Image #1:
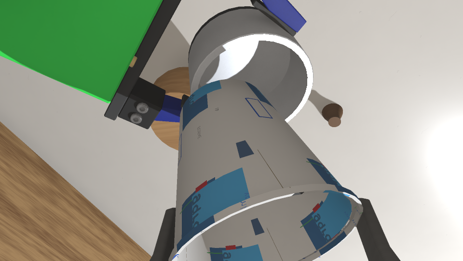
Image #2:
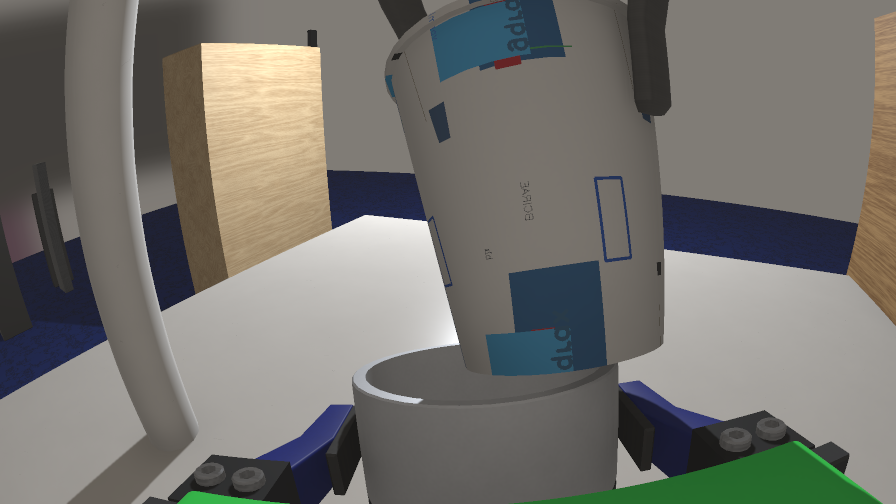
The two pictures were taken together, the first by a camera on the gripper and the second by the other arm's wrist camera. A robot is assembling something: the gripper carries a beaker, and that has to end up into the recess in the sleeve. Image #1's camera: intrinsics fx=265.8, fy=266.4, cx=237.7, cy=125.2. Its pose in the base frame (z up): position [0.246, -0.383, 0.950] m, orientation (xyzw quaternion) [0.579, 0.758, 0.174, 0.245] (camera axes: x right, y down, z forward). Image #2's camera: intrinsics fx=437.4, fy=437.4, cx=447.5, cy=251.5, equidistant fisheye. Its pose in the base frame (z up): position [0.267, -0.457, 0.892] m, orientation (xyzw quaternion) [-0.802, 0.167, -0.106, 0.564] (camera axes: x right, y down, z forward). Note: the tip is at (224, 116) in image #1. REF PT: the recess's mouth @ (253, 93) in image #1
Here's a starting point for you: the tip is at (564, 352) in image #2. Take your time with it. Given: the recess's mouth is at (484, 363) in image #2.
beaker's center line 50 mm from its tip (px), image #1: (254, 202)
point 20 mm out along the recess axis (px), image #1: (263, 120)
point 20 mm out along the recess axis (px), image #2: (477, 277)
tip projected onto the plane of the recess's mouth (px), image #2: (564, 362)
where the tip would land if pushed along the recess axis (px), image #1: (223, 113)

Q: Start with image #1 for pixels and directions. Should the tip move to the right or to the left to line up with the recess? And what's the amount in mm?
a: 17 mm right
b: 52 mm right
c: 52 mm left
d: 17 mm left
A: a

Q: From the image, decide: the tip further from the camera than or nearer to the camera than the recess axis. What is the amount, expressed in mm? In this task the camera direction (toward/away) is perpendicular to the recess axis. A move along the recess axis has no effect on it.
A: further, 7 mm

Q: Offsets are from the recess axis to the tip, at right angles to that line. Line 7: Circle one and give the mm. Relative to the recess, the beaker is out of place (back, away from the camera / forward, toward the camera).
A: Back, away from the camera, 7 mm

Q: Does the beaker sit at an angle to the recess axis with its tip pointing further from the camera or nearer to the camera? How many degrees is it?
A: nearer, 1°

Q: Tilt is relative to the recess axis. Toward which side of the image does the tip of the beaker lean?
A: Left

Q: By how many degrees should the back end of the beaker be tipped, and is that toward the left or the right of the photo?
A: 5°, toward the left.

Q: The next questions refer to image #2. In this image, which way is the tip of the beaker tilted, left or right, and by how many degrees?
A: Right, 3 degrees

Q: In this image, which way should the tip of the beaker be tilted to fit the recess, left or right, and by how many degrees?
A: Left, 3 degrees

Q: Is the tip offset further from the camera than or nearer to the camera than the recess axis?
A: nearer

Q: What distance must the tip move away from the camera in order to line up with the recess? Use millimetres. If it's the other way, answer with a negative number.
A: 4
